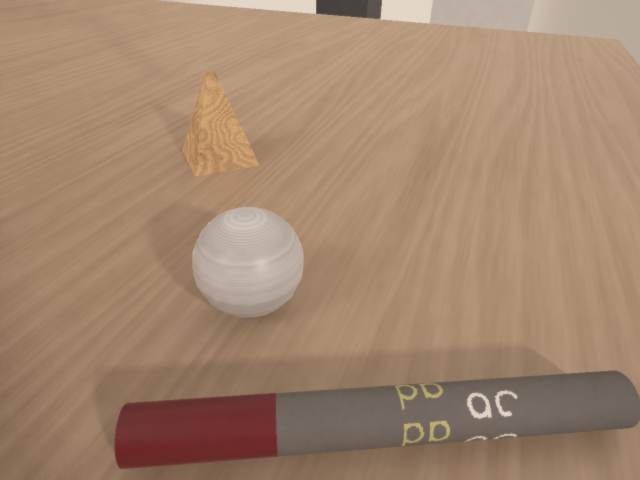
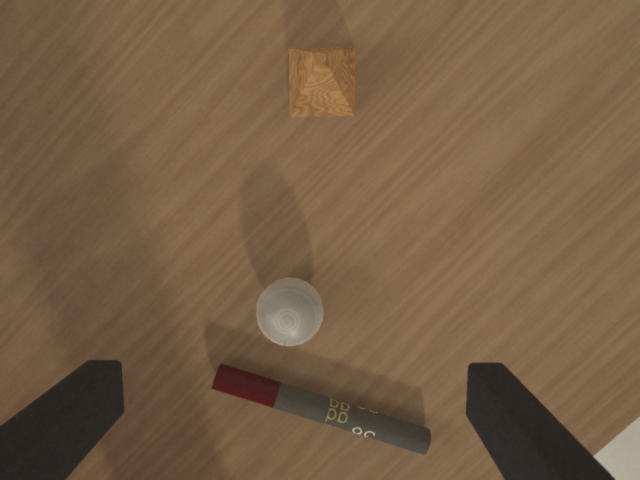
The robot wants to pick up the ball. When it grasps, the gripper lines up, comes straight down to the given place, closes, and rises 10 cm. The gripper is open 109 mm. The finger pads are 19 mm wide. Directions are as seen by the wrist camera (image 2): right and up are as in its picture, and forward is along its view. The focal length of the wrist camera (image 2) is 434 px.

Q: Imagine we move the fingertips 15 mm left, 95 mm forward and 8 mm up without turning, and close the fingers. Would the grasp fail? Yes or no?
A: Yes
